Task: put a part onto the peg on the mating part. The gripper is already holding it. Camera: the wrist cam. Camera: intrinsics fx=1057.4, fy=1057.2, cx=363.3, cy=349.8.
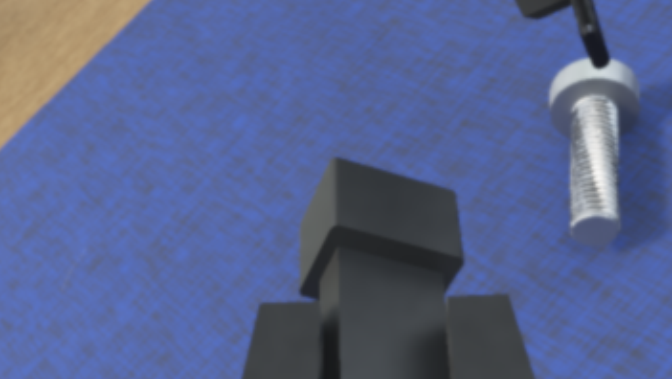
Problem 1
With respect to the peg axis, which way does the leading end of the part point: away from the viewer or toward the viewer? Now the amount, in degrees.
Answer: 1° toward

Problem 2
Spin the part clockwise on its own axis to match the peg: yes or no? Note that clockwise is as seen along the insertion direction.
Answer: yes

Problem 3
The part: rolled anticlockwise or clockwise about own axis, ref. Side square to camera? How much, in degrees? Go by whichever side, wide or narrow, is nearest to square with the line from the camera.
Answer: 24° clockwise

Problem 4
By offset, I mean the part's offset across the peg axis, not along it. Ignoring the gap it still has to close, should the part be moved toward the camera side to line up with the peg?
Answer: Yes

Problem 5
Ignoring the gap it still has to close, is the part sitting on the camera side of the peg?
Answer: No
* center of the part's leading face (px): (377, 208)
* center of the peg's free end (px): (596, 50)
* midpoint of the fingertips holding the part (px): (384, 327)
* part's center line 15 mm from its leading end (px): (381, 292)
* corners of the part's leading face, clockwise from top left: (332, 153), (458, 190), (417, 257), (298, 225)
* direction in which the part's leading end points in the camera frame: [-0.03, -0.77, 0.64]

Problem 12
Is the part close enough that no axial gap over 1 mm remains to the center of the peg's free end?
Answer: yes
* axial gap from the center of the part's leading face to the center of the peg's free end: 0.2 mm
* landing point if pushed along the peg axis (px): (377, 207)
